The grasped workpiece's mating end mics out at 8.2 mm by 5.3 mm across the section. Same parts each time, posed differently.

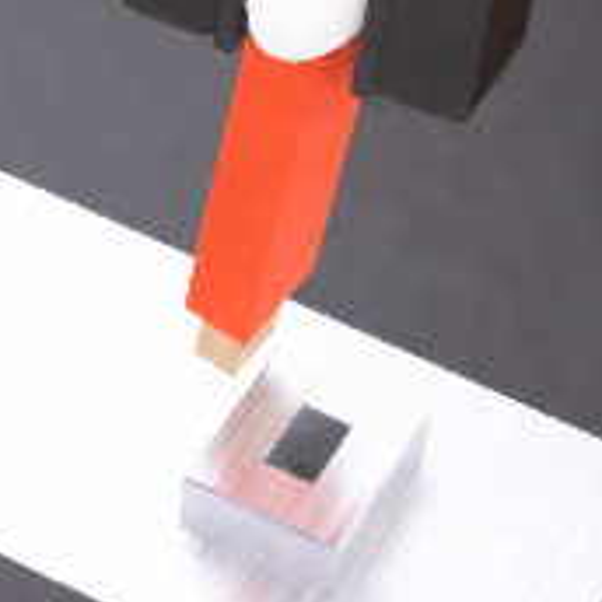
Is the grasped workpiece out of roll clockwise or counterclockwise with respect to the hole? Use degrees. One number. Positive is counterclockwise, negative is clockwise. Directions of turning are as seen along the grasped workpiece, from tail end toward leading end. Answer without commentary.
-4
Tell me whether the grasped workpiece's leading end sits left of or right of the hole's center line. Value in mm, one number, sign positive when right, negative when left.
-8.6
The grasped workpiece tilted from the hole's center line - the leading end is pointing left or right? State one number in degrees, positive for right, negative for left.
-7

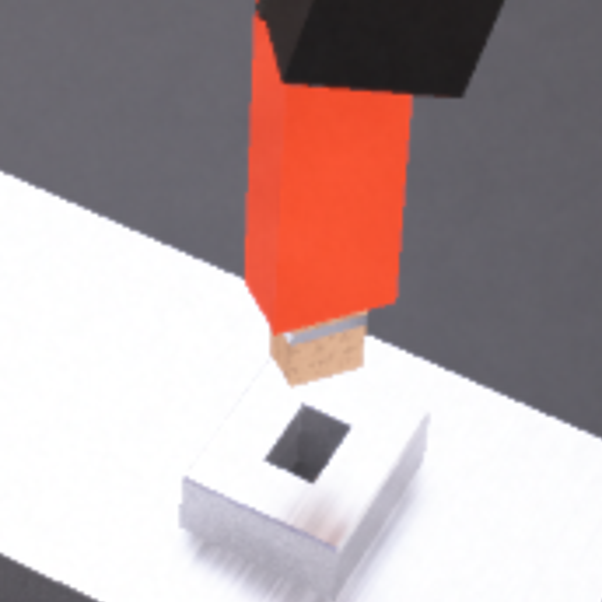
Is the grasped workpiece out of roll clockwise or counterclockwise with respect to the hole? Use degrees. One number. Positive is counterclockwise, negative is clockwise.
-39
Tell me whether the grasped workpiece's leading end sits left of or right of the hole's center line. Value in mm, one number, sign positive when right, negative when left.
0.0
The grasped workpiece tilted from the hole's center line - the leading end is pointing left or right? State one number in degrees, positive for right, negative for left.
2

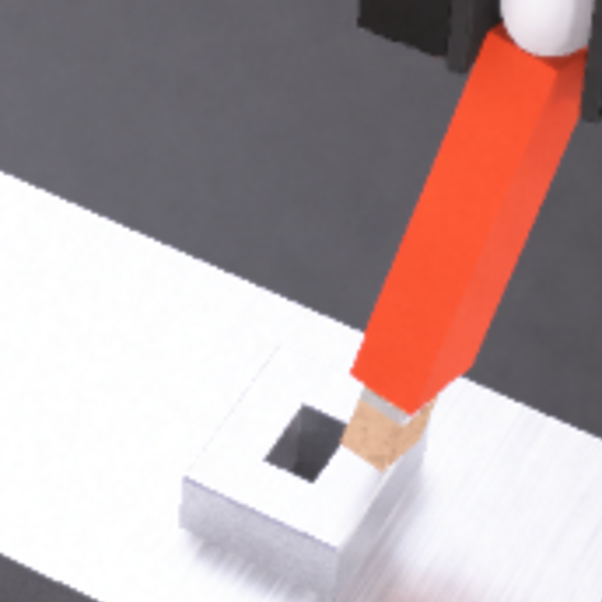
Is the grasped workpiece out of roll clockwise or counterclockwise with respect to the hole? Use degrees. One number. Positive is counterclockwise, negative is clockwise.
-6
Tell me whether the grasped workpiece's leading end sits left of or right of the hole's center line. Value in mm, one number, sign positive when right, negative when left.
7.3
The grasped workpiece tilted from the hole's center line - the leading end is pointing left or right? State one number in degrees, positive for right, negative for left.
-14

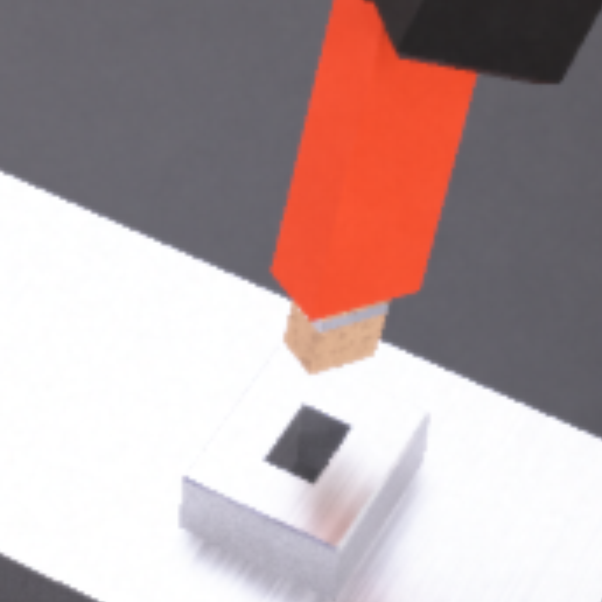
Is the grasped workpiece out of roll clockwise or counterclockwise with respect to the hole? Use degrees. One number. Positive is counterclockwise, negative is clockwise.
-31
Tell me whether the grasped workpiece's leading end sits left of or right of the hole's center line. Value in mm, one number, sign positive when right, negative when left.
1.1
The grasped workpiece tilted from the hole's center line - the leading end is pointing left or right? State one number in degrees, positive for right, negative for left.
-6
